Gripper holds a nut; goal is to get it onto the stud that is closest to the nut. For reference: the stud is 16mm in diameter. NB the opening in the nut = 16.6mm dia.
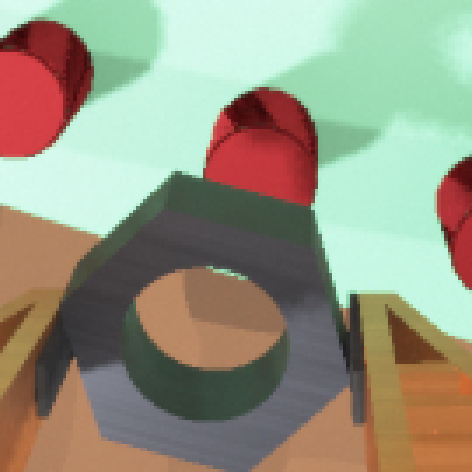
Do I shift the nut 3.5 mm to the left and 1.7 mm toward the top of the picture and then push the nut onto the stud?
Not yet. That move goes the wrong way. Swing the nut's rear end 2° toward the top of the picture, pivoting on its leading end. Shift the nut 3.5 mm to the right and 1.7 mm toward the top of the picture. Then slide it straight on.

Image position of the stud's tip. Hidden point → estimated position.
(259, 181)

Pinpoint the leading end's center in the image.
(213, 298)

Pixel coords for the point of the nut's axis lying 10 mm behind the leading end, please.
(207, 332)

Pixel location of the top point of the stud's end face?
(259, 129)

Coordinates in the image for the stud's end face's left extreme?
(205, 181)

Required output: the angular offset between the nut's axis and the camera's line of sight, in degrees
21°

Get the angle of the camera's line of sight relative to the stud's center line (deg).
14°

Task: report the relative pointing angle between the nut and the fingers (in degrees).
2°

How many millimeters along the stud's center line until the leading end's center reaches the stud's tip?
Can't tell exactly from nearly end-on: roughly 30 to 52 mm. A side view would help.

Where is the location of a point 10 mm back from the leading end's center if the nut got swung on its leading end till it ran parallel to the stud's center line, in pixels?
(207, 329)

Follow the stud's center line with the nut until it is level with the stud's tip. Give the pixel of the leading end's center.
(233, 193)

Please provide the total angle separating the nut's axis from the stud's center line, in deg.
2°

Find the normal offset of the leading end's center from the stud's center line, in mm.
3.9 mm
